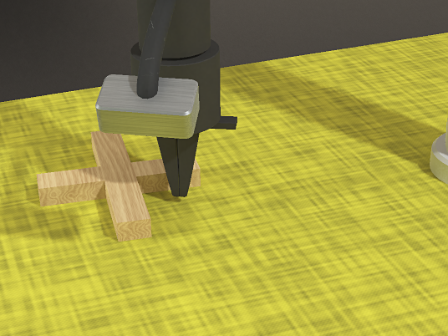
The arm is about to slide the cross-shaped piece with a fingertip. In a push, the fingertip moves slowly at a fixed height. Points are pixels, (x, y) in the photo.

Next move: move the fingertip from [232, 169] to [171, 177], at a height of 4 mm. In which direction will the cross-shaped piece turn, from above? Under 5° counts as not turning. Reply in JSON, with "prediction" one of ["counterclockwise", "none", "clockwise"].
{"prediction": "none"}
